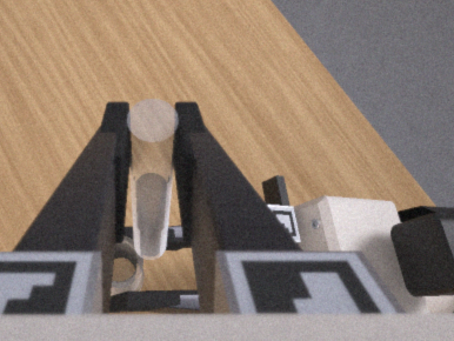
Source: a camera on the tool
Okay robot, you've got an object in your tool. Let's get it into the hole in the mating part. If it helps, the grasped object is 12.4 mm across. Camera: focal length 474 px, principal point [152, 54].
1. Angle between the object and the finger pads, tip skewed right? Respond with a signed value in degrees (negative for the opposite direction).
0
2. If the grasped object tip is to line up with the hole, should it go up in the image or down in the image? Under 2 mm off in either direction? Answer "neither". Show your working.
Tip at [150, 243], hole at [119, 261]
Gap along the axis ≈ 3.6 mm
Pushed straight in, it lands at [149, 245]
Its miss has a component of 15.6 px up in the image
Scale that way ≈ 2.79 px/mm
Offset = 15.6 / 2.79 = 5.6 mm
Answer: Down
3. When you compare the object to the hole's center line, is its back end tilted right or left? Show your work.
Tip at [150, 243]
50 mm back along its center line: [151, 186]
If it were straight, that would be at [157, 212]
The difference has a component of 6.0 px left
At about 3.37 px/mm, that's 6.0 / 3.37 = 1.8 mm
Its back end leans asin(1.8 / 50) = 2° that way, so its tip points right
Answer: Left
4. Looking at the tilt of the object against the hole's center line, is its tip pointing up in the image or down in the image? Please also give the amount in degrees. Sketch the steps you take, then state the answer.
Tip at [150, 243]
50 mm back along its center line: [151, 186]
If it were straight, that would be at [157, 212]
The difference has a component of 26.0 px up in the image
At about 3.41 px/mm, that's 26.0 / 3.41 = 7.6 mm
Its back end leans asin(7.6 / 50) = 9° that way, so its tip points down in the image
Answer: Down, 9°
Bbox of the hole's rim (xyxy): [100, 241, 137, 281]
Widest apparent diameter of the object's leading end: 30 px
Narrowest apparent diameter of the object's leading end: 29 px
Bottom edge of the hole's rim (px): [118, 281]
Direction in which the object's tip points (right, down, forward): [-0.01, 0.65, 0.76]
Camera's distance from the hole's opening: 19.7 cm
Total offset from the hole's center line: 12.9 mm
